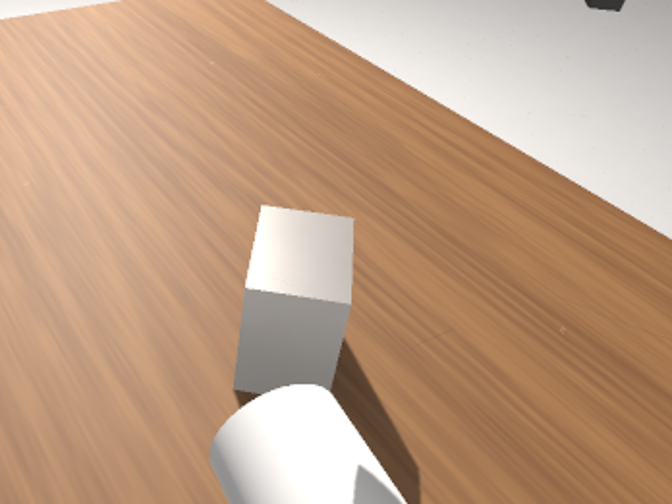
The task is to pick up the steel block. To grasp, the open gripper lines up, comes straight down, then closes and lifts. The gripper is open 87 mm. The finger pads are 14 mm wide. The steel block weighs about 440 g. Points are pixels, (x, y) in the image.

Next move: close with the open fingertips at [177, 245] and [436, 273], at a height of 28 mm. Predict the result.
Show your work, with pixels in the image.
Way in: clear.
The fingers overlap it by 16 mm from their tips.
Width at the pads: 31 mm
Once gripped, the pads press on it head-on.
Weight: about 440 g
Center of mass: [293, 303], 18 mm horizontally from the middle of where it's gripped
The pads can hold that.
Answer: It's held firmly, and lifts cleanly.
